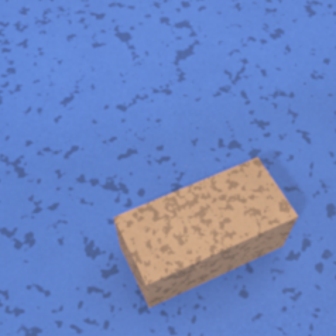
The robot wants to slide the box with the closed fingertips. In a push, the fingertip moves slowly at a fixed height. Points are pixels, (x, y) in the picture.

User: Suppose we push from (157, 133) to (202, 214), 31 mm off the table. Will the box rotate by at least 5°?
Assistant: No
